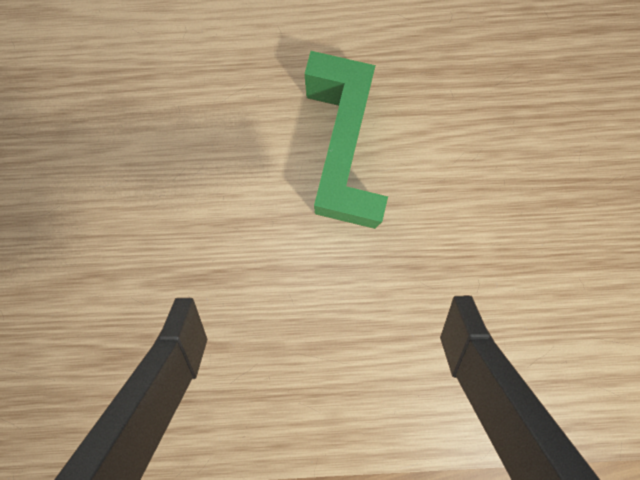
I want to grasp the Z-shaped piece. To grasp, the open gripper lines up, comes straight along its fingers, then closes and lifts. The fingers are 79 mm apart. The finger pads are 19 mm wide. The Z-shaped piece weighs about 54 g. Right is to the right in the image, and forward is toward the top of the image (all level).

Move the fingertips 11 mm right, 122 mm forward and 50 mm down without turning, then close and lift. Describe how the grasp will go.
The fingers miss it, and close on air.

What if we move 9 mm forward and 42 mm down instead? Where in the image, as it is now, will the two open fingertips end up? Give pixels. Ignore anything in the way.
[234, 288] and [412, 286]

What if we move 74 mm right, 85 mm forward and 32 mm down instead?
[401, 113] and [582, 111]
